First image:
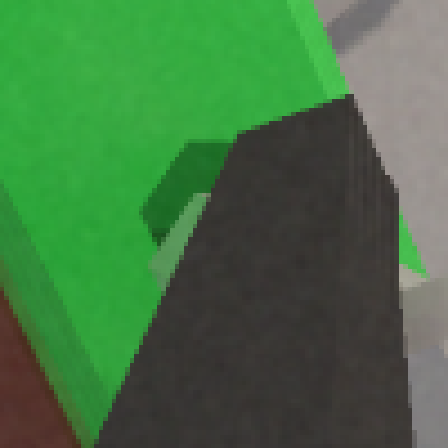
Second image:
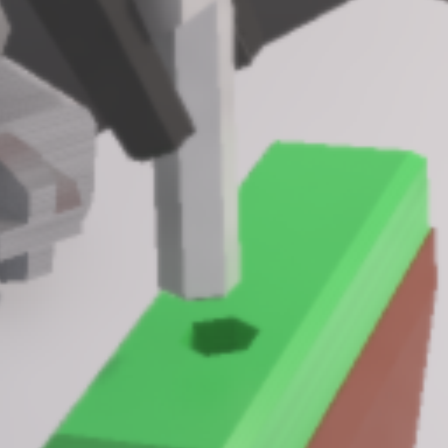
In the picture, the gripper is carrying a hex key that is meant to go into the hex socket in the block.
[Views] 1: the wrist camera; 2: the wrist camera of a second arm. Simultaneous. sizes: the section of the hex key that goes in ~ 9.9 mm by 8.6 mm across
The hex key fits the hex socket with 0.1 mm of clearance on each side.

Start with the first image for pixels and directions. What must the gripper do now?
Tilt the hex key's tail end 2 deg right and 6 deg down in the image, pivoting on its tip. Shift the hex key 1.5 mm right and 1.2 mm up in the image. Then slide it straight in.
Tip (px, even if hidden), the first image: [229, 265]
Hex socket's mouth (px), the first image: [221, 213]
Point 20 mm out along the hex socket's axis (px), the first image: [330, 311]
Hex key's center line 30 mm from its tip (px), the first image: [388, 375]
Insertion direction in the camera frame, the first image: [-0.35, -0.32, 0.88]
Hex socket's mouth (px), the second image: [219, 336]
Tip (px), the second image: [199, 288]
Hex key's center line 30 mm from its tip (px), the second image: [190, 45]
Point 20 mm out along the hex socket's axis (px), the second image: [206, 186]
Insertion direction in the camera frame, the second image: [0.09, 0.89, 0.45]
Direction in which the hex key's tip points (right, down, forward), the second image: [0.04, 0.93, 0.35]
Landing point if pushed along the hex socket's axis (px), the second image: [203, 336]
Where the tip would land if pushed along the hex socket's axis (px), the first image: [197, 235]

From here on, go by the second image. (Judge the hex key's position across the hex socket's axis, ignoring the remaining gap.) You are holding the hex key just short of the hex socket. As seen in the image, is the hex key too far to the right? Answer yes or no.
No

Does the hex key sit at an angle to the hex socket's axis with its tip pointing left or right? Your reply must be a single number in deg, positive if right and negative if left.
-3
